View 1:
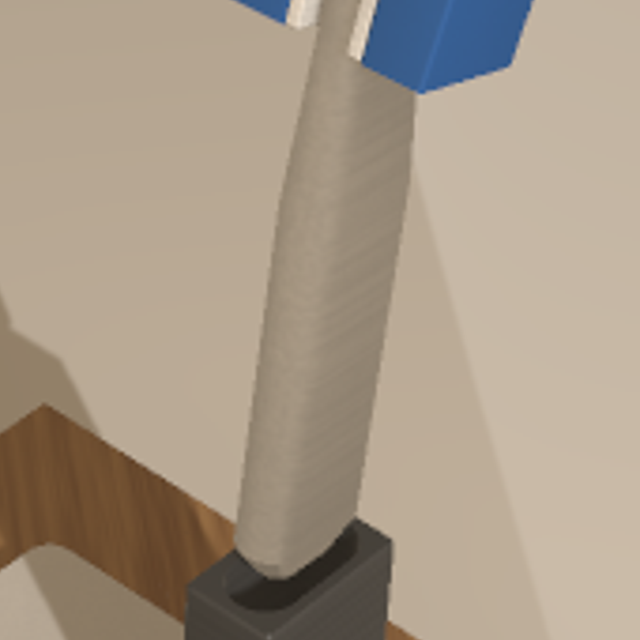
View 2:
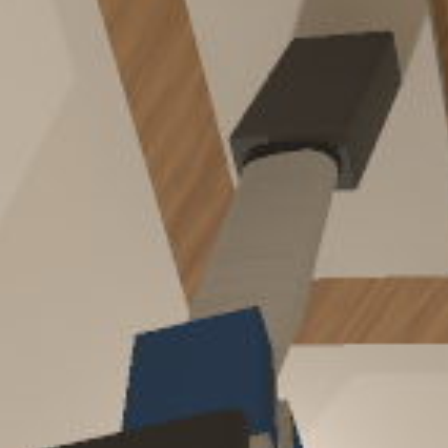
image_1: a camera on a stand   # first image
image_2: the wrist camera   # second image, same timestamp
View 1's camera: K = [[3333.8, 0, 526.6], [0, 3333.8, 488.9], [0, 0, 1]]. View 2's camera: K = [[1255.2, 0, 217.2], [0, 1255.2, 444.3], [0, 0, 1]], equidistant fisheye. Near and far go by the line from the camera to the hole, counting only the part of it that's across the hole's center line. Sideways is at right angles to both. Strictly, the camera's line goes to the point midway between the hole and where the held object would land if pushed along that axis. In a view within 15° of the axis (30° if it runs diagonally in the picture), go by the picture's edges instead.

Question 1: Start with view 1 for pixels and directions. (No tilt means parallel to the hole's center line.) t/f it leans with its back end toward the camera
false
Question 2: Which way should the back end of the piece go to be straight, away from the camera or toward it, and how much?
Toward the camera, 5 degrees.
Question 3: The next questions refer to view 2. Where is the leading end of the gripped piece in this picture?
[293, 163]
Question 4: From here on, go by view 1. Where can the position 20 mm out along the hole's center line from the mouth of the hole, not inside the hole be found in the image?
[301, 417]
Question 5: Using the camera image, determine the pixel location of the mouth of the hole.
[291, 561]
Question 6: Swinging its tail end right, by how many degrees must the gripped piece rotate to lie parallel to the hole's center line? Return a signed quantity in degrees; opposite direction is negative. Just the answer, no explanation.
-4
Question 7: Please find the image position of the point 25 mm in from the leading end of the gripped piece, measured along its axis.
[320, 358]
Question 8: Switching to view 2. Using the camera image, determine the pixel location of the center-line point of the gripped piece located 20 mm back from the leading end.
[274, 223]
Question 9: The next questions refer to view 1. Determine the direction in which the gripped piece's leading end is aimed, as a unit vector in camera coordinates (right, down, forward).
[-0.16, 0.79, 0.60]
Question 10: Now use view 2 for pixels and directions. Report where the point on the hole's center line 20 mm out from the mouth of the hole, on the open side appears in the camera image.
[260, 225]
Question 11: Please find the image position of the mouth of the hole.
[292, 163]
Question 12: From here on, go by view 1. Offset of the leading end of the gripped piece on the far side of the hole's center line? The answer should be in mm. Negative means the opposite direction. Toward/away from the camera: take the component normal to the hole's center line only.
0.5
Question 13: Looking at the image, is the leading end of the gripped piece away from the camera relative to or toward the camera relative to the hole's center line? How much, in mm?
0.5 mm away
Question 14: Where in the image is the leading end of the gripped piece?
[291, 554]
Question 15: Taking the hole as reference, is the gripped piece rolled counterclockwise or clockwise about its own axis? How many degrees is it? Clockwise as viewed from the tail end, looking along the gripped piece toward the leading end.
2° counterclockwise
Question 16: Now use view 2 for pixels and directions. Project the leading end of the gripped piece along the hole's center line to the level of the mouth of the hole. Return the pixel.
[294, 161]
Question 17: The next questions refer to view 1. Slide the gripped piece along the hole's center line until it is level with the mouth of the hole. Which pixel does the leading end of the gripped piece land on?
[291, 558]
